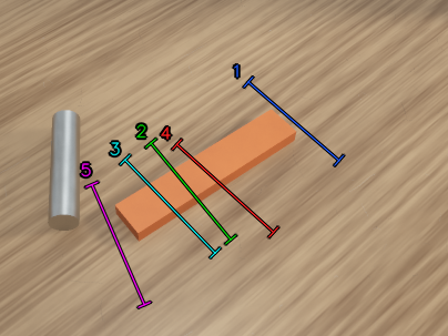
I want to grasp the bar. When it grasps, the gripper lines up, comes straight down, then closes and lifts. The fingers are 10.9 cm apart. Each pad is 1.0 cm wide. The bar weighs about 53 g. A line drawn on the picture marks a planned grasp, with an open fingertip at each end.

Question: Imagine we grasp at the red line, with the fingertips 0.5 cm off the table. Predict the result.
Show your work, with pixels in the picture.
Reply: Open fingertips: (176, 144) and (273, 232)
Way in: clear.
The fingers overlap it by 0.8 cm from their tips.
Width at the pads: 3.0 cm
Once gripped, the pads press on it head-on.
Weight: about 53 g
Center of mass: (208, 171), 0.1 cm horizontally from the middle of where it's gripped
The pads can hold that.
Answer: It's held firmly, and lifts cleanly.
